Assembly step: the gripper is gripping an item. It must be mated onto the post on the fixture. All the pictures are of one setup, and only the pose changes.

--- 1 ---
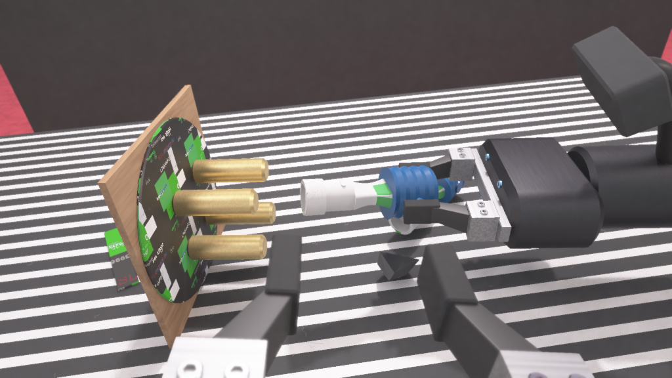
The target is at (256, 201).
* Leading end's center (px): (303, 197)

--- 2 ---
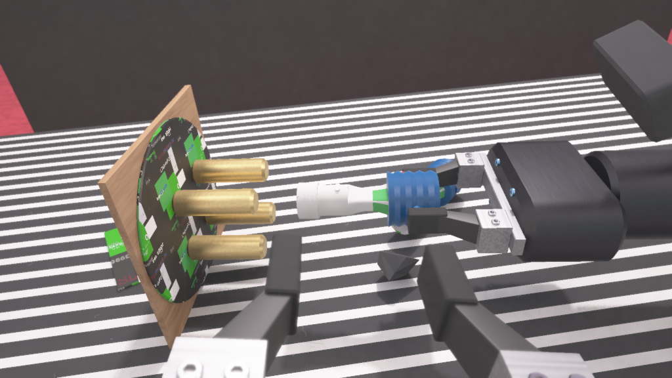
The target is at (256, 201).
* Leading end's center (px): (299, 200)

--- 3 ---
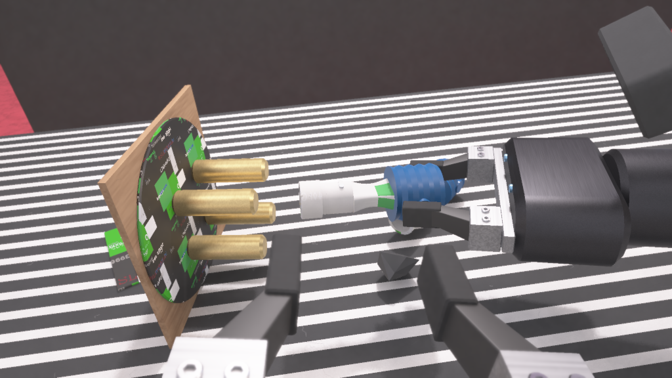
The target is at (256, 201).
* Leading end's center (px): (300, 200)

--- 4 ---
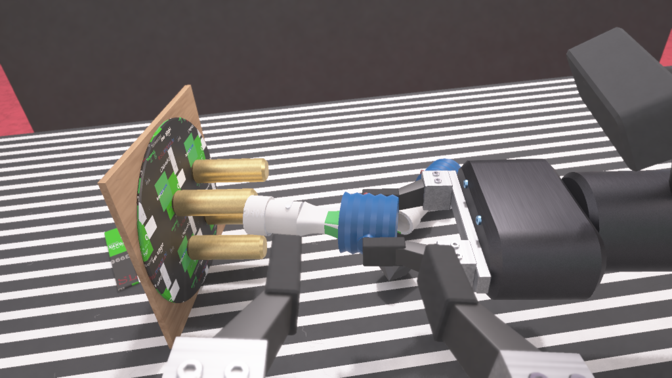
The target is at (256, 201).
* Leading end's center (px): (250, 214)

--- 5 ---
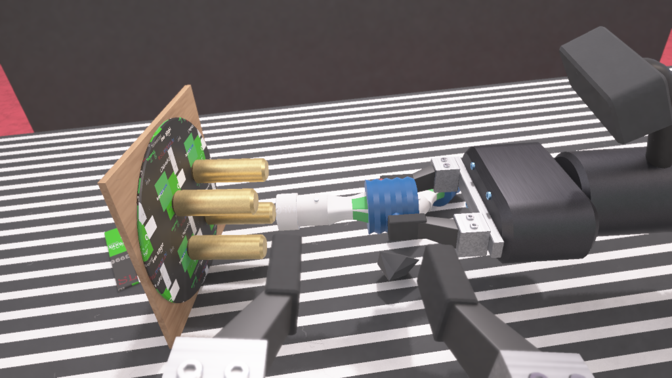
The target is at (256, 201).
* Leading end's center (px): (278, 212)

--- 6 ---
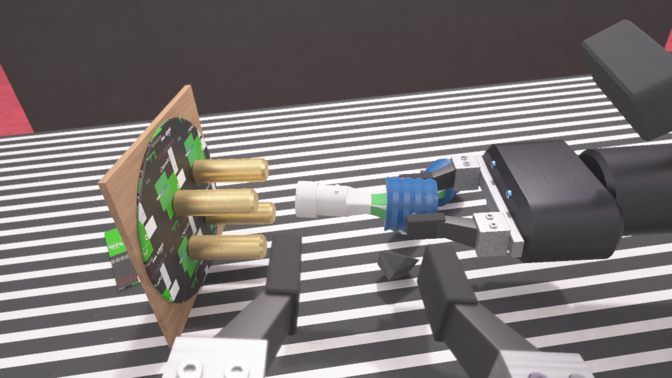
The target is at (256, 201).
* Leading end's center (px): (297, 198)

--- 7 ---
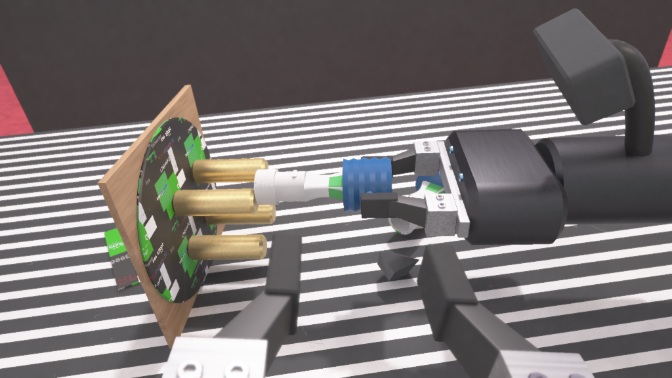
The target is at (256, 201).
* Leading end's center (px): (258, 187)

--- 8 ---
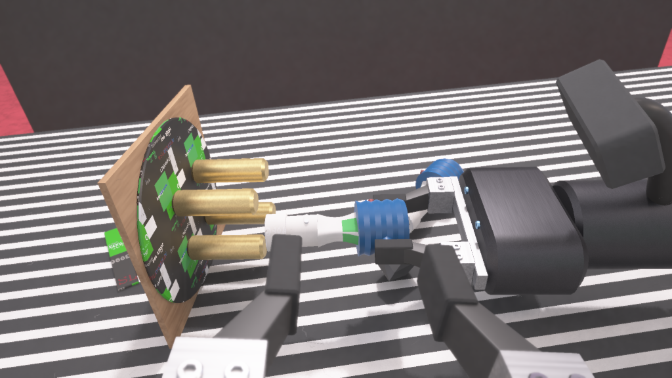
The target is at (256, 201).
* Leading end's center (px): (267, 232)
